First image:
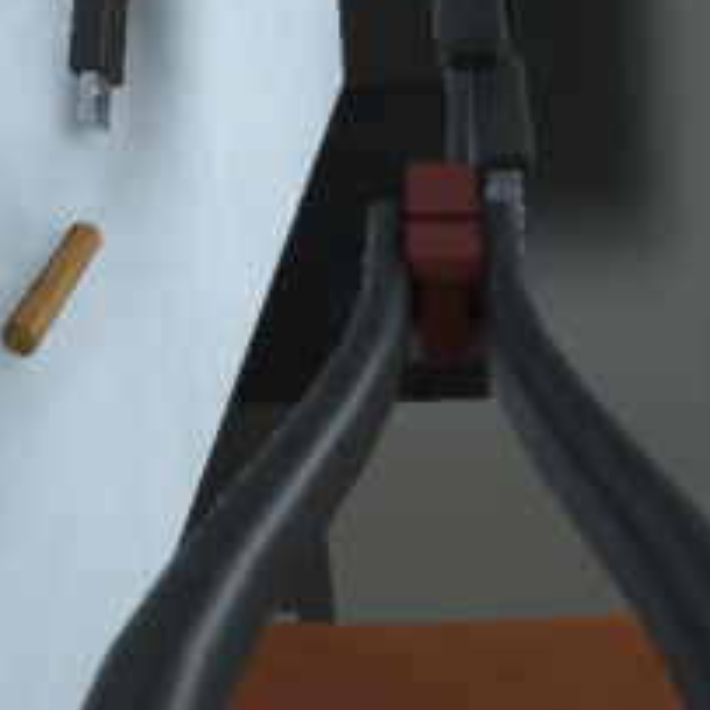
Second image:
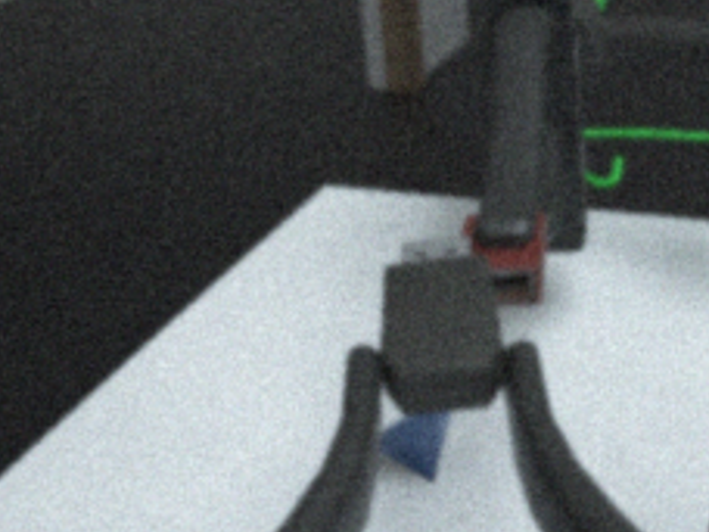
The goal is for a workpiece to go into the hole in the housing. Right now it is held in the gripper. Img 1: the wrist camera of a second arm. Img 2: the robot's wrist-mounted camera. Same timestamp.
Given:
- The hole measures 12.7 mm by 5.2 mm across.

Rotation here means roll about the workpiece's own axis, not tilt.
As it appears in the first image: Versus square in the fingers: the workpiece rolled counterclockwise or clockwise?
clockwise
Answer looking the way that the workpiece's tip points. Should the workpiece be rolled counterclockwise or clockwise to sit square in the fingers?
clockwise
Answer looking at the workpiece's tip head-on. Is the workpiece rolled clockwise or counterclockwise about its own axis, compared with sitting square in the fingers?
clockwise
